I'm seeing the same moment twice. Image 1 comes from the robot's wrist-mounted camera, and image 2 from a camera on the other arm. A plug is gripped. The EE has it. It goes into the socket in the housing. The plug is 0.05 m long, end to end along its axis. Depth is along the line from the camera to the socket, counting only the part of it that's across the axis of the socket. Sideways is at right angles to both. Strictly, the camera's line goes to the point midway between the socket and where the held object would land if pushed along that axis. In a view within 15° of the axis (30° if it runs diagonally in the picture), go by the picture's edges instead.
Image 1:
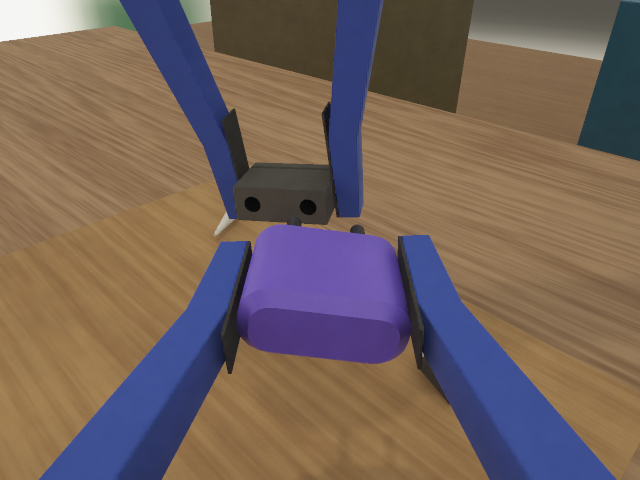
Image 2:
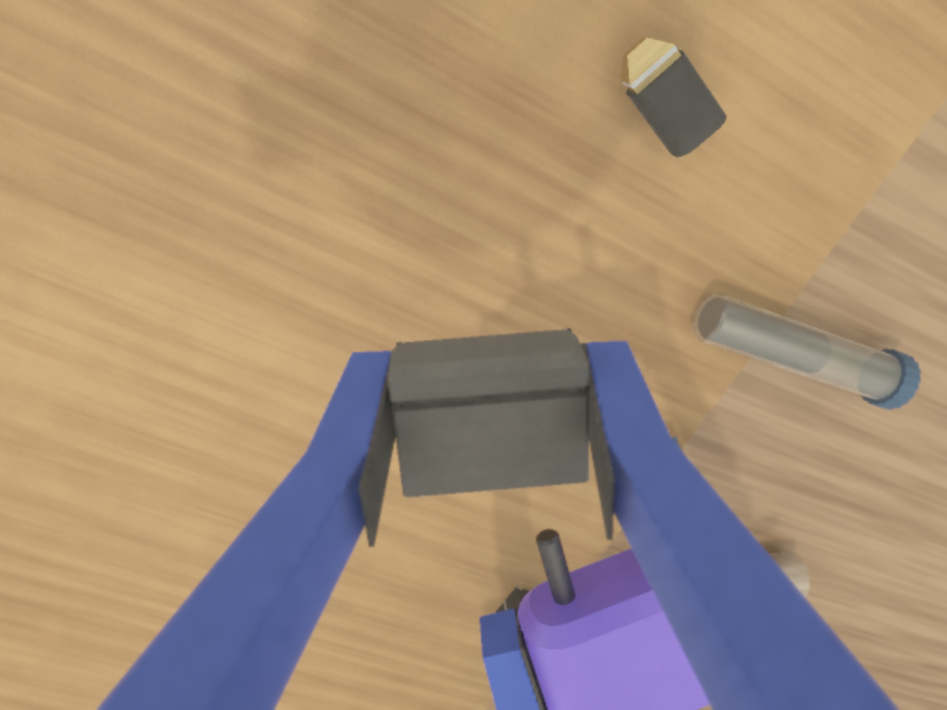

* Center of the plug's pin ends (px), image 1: [325, 226]
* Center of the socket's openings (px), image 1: [279, 205]
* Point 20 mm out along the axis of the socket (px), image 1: [260, 234]
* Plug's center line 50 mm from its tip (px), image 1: [323, 335]
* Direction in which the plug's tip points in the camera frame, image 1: [0.02, -0.49, 0.87]
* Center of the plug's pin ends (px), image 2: [595, 516]
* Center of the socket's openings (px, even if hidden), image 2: [493, 470]
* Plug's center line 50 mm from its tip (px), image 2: [640, 699]
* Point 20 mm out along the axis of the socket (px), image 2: [499, 560]
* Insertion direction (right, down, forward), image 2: [-0.07, -0.90, -0.42]
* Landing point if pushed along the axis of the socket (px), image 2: [595, 461]
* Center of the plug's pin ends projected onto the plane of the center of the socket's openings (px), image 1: [333, 209]
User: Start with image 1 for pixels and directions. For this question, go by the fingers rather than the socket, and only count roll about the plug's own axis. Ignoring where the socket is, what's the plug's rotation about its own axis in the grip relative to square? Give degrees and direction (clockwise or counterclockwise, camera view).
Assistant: 10° clockwise
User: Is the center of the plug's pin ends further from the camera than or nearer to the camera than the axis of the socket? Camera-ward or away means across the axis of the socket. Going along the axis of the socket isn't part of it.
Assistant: Nearer
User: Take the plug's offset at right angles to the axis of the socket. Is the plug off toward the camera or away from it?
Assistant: toward
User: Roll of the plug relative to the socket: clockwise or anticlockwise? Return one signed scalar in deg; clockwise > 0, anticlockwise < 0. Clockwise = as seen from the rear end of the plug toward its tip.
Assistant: 10
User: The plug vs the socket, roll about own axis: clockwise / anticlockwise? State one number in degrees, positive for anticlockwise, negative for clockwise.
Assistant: -10
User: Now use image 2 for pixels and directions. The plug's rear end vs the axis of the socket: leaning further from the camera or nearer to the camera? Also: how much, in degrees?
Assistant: Further, 2°
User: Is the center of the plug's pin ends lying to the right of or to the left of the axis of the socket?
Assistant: Right
